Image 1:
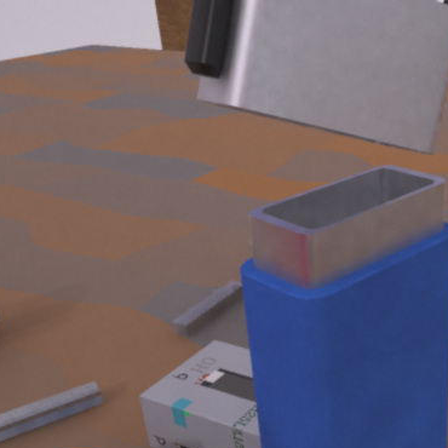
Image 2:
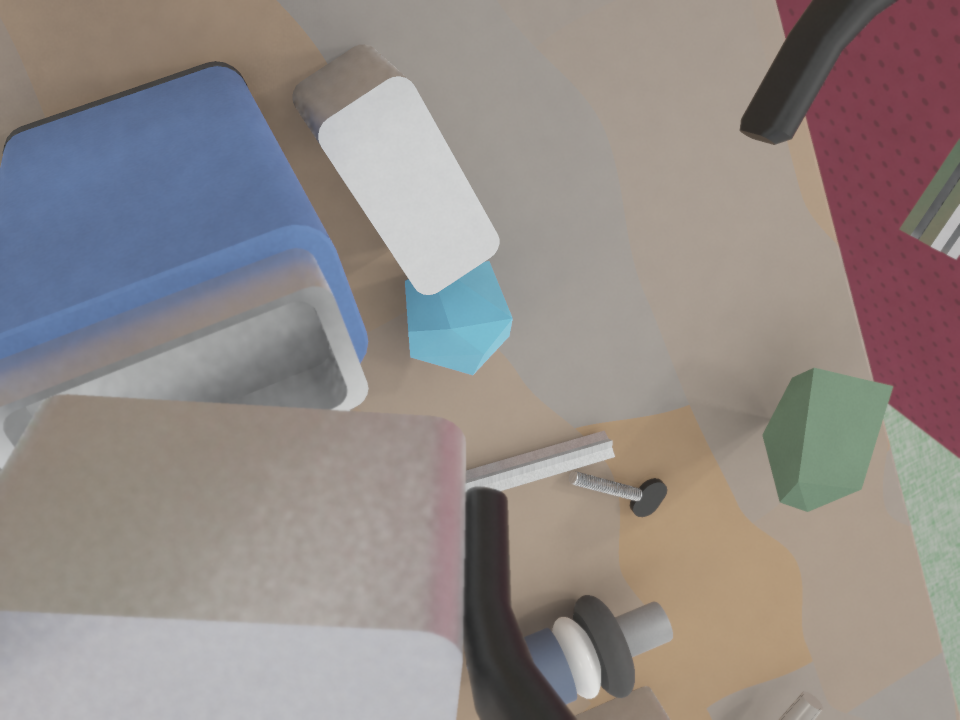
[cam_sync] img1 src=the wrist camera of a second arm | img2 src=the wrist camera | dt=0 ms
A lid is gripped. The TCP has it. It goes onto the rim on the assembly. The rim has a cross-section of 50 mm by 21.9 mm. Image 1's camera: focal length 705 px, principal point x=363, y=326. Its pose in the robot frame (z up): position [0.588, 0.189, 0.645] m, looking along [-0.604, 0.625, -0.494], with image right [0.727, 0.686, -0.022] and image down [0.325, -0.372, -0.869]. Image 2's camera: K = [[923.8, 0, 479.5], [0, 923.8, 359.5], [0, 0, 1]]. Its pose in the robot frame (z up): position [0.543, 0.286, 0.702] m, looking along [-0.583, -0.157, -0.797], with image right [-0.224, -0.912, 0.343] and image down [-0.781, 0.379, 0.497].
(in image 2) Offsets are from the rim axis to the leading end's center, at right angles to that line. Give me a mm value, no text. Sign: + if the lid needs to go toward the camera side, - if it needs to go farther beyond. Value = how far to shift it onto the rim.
1.4
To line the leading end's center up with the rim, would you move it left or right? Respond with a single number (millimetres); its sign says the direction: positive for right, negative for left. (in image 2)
-7.4
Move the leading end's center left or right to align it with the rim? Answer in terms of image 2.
Left
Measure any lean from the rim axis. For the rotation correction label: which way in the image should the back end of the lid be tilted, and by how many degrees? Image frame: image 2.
Right, 20°
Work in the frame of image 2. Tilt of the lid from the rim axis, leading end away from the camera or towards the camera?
Towards
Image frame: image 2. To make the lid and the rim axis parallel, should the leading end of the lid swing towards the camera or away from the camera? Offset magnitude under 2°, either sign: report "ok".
Away
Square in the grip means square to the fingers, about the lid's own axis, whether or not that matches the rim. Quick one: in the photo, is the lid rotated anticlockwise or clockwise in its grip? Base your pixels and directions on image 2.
It's rotated clockwise in its grip.
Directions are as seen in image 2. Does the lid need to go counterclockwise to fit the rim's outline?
Yes
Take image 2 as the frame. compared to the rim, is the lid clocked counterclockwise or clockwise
clockwise
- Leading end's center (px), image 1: x=319, y=129
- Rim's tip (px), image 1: x=352, y=195
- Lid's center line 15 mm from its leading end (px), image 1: x=333, y=61
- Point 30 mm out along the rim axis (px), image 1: x=348, y=66
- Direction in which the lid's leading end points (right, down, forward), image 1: [-0.22, 0.95, 0.24]
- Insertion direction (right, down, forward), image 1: [0.02, 0.87, 0.49]
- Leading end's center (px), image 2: x=258, y=476
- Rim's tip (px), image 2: x=185, y=409
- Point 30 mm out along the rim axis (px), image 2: x=209, y=549
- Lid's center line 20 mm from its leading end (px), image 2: x=224, y=602
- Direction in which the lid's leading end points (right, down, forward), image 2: [0.00, -0.61, 0.80]
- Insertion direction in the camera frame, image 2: [-0.34, -0.50, 0.80]
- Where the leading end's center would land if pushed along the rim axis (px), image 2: x=240, y=406
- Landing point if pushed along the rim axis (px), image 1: x=323, y=200
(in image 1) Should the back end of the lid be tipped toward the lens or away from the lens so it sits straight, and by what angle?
Toward the lens, 15°
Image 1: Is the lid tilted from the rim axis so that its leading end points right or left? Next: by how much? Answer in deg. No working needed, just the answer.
14° left
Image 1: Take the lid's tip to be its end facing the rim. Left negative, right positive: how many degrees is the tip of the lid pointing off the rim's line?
-14°
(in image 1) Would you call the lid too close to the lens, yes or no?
Yes
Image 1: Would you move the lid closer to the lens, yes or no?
No
